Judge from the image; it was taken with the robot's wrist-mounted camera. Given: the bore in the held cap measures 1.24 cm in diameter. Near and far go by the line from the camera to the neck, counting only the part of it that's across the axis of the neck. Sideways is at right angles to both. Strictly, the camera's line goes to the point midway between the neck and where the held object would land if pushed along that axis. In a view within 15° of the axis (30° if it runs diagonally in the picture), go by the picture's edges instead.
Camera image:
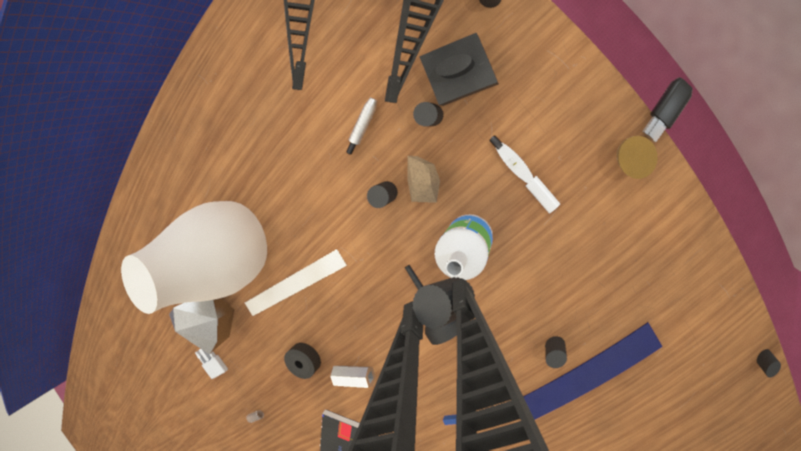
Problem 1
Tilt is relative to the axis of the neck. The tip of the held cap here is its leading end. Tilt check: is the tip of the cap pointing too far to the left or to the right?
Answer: right

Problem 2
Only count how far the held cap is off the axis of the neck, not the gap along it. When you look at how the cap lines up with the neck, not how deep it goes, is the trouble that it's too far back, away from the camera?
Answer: No

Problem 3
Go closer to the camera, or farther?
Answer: Farther.

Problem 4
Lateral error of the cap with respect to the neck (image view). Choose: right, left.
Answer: Right

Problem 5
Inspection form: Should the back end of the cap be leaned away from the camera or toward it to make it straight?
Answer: The back end should be leaned 4.7° away from the camera.
